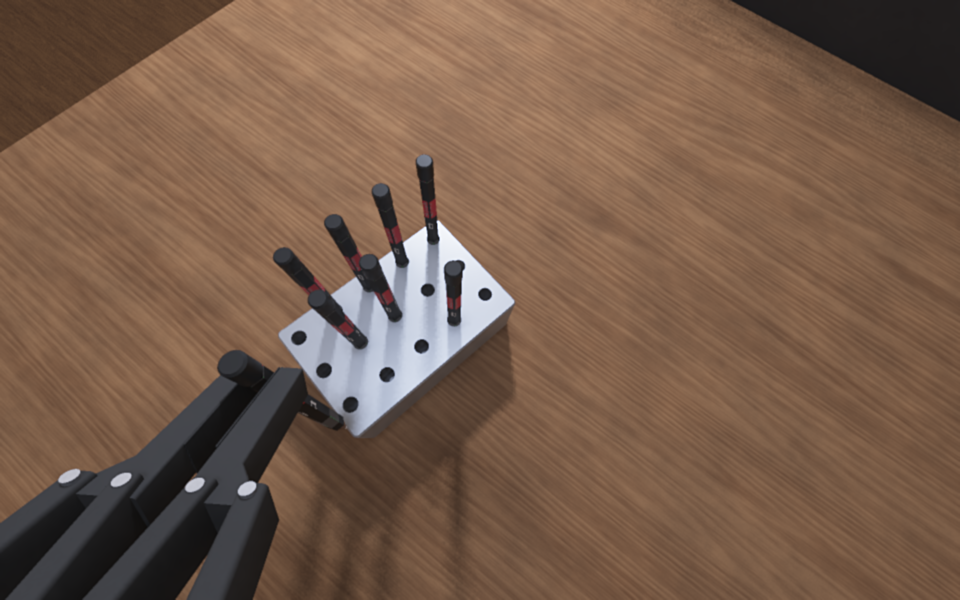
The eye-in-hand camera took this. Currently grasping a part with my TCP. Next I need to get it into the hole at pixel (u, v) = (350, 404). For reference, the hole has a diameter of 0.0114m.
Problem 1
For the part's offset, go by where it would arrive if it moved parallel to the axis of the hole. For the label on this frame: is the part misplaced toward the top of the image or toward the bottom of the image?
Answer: Bottom
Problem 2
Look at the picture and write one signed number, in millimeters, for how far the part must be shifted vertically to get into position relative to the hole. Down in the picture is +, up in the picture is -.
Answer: -16 mm
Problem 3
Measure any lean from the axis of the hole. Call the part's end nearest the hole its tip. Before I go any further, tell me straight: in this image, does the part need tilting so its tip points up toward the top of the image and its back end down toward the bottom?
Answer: Yes
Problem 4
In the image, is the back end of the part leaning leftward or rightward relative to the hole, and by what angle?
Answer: Leftward, 3°
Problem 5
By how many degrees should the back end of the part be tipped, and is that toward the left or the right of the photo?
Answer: 3°, toward the right.
